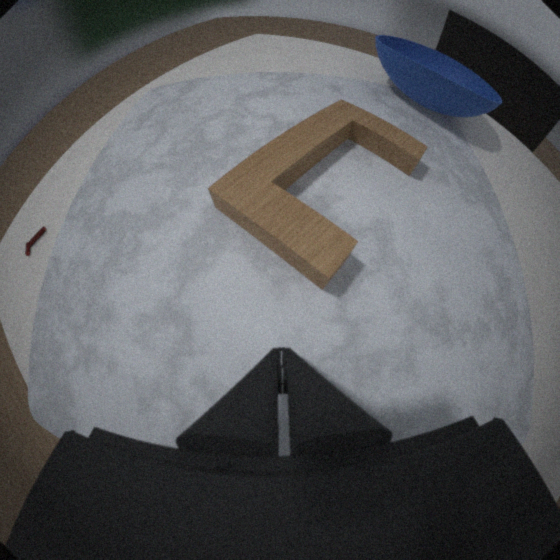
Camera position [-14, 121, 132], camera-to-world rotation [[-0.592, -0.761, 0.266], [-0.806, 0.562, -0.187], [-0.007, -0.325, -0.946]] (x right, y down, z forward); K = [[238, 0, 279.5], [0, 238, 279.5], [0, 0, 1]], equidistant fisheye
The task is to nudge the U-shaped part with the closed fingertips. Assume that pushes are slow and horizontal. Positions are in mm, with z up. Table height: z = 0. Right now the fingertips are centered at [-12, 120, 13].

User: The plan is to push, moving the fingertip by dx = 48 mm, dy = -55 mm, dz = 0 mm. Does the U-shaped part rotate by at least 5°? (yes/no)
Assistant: no
